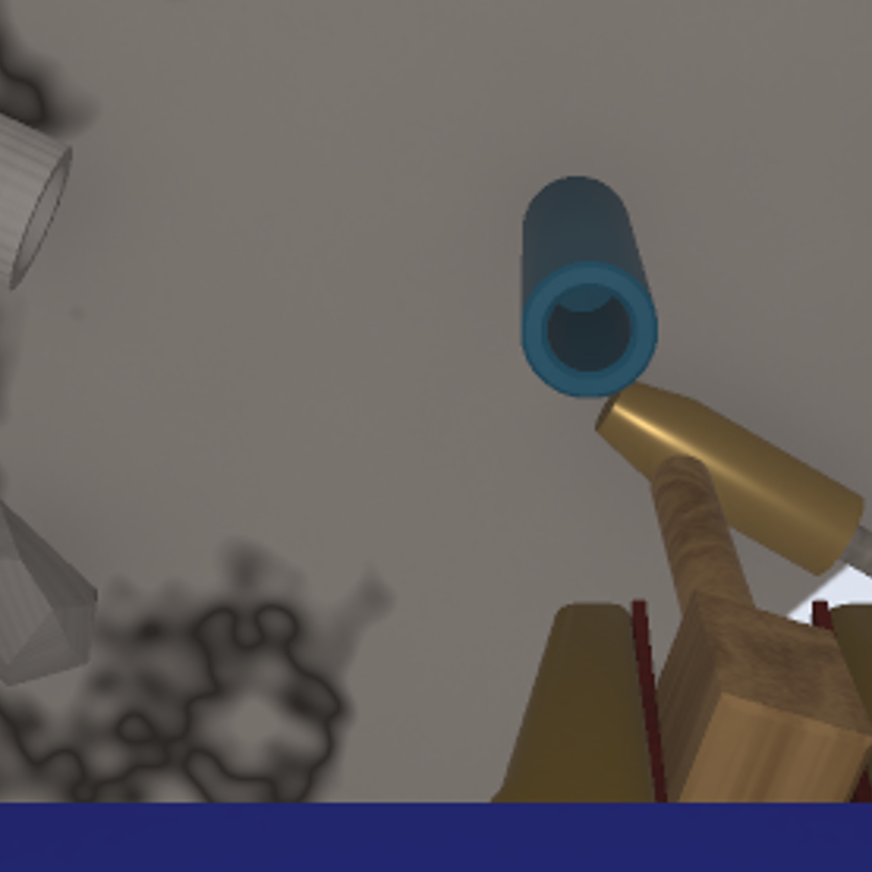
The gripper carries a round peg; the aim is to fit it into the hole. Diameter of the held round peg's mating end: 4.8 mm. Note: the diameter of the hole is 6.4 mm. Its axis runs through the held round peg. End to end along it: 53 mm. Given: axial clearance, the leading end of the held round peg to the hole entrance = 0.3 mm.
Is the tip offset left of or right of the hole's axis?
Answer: Right

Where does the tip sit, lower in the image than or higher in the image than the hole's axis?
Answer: Lower

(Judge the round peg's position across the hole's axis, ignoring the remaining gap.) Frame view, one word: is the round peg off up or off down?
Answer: down

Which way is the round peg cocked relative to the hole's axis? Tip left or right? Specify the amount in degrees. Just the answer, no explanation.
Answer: Left, 2°

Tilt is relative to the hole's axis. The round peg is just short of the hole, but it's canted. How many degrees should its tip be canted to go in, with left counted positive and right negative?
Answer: -2°

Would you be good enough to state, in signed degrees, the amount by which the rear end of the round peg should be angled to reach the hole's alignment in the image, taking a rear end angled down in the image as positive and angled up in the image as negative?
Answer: -3°

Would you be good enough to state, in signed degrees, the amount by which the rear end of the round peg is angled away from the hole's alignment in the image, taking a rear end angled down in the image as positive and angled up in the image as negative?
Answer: +3°
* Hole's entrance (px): (589, 332)
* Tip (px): (680, 484)
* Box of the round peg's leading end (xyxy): [649, 455, 711, 513]
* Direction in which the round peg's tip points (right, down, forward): [-0.01, -0.40, 0.92]
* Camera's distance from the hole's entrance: 16.3 cm
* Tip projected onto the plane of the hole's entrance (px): (680, 483)
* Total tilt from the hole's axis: 3°
